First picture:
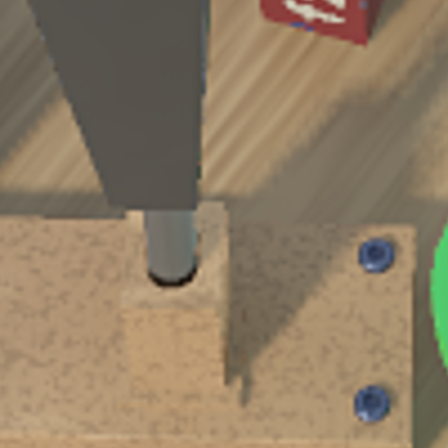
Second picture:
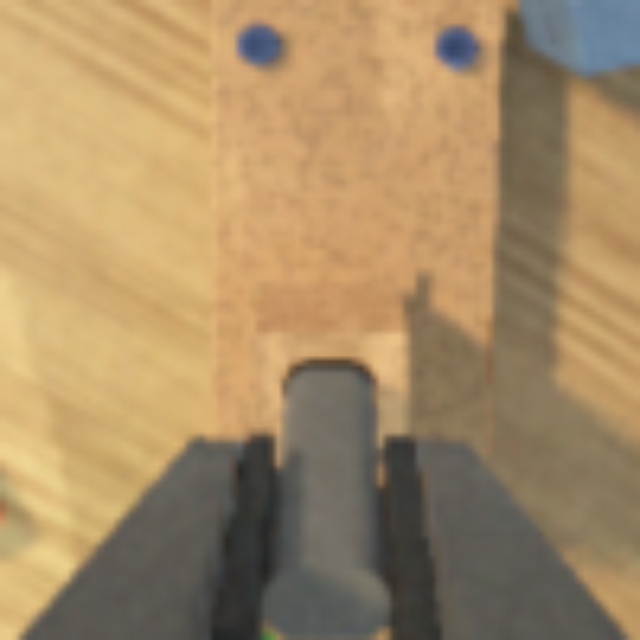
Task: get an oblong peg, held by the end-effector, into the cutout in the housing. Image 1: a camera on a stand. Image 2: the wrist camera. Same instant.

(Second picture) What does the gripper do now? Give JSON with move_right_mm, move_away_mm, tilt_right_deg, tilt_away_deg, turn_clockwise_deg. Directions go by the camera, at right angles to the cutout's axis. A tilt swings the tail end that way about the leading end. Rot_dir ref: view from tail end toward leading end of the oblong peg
{"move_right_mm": 0.1, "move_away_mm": -0.1, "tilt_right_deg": 0, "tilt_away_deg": 0, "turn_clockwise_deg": 0}
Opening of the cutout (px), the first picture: [172, 254]
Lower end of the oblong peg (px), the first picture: [172, 247]
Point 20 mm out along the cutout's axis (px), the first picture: [163, 175]
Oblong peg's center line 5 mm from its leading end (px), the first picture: [170, 228]
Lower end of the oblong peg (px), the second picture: [329, 396]
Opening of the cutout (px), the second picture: [330, 390]
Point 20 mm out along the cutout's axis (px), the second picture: [330, 448]
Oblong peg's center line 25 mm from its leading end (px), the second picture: [328, 474]
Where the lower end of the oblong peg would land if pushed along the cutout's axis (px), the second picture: [329, 391]
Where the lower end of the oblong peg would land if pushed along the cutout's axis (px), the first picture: [173, 255]
